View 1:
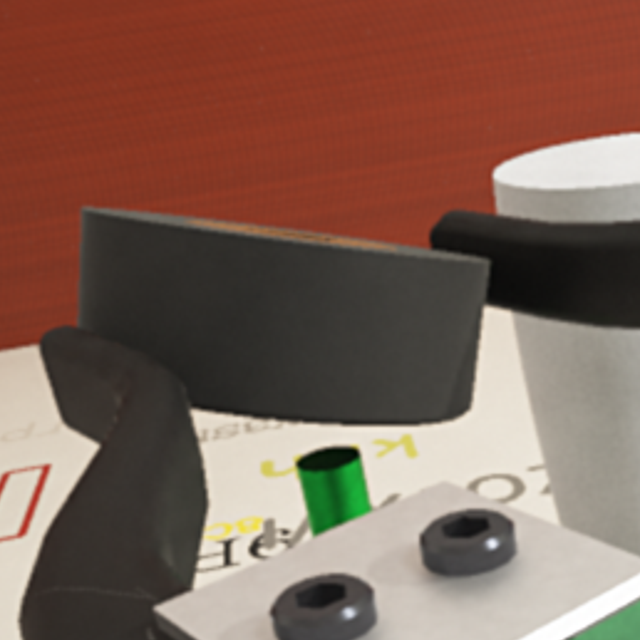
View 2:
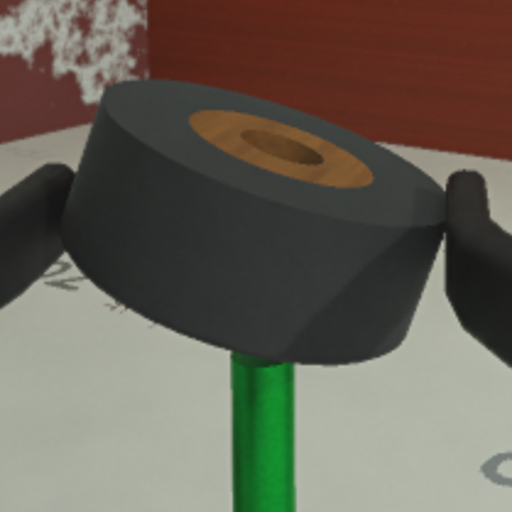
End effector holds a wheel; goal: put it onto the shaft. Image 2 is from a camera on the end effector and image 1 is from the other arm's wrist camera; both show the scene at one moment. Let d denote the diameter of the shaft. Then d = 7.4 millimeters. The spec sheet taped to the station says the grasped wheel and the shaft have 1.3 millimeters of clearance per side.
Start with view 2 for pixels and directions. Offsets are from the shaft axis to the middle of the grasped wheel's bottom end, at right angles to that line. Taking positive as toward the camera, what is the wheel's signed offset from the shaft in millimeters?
-2 mm

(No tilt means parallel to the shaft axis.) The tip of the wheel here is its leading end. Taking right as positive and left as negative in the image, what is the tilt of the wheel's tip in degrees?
-19°

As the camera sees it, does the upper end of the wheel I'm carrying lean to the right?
Yes

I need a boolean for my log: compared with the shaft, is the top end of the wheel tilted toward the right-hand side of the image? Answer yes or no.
yes

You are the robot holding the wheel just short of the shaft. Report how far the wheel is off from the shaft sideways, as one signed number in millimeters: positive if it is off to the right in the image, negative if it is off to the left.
-3 mm

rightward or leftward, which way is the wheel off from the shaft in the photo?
leftward
